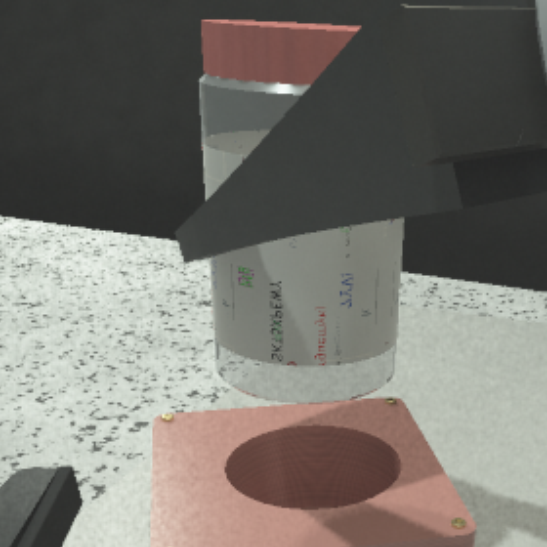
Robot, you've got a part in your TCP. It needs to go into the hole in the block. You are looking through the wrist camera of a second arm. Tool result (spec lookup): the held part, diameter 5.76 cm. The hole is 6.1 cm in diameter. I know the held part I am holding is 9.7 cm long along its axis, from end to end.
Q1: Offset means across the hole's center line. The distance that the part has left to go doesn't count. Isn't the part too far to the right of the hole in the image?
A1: No

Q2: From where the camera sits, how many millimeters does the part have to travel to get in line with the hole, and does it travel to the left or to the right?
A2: 1.5 mm, to the right

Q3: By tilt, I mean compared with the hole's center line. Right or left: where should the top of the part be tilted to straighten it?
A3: left

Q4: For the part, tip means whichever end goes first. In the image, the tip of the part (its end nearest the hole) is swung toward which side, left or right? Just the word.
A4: left
